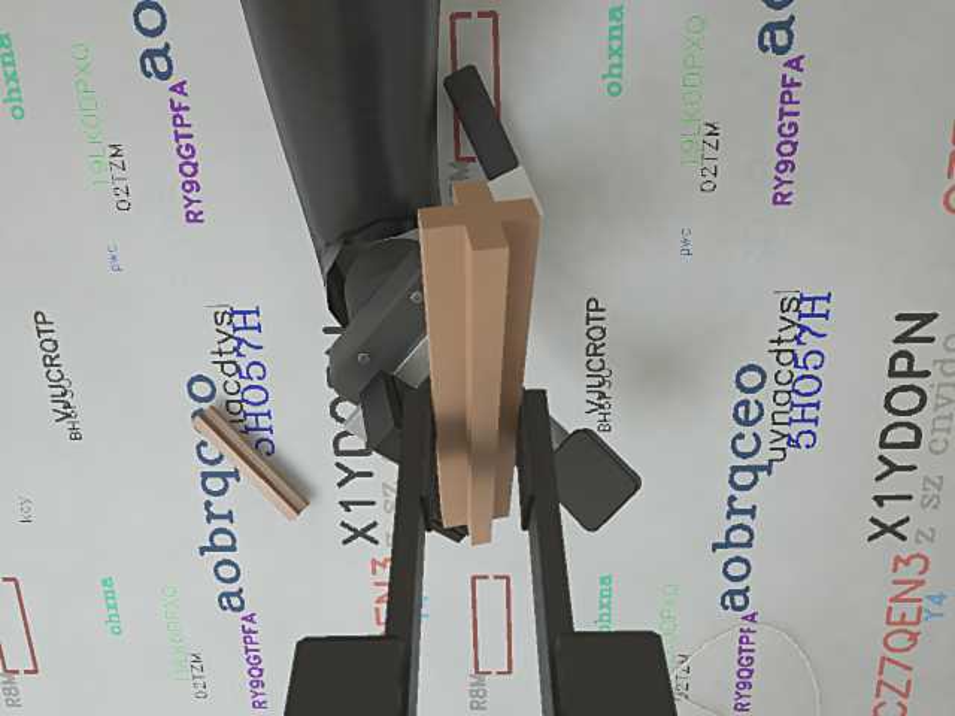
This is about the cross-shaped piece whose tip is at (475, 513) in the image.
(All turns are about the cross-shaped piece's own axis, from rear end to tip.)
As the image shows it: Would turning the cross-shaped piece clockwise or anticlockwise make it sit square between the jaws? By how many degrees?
Clockwise, 10.0°
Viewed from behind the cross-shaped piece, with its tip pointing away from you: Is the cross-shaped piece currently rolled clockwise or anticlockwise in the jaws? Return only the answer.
Anticlockwise
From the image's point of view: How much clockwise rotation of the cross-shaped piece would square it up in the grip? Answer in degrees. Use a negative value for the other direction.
10.0
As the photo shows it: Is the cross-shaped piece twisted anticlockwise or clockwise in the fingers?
Anticlockwise
